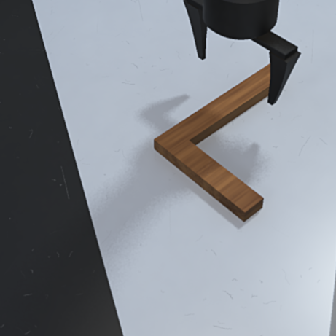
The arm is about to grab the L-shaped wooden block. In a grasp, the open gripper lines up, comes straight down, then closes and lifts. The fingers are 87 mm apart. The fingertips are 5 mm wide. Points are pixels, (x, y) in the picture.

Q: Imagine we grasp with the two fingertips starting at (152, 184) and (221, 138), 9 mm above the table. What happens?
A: It's held firmly, and lifts cleanly.
